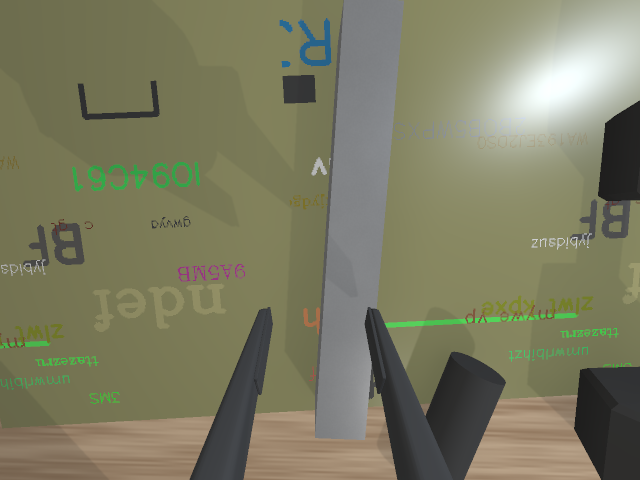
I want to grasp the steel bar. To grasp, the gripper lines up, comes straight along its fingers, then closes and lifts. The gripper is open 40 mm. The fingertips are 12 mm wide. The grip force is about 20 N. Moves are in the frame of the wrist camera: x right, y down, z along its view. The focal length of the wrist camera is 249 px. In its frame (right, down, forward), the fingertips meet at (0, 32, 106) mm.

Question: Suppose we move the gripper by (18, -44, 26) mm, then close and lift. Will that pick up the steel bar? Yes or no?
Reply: Yes
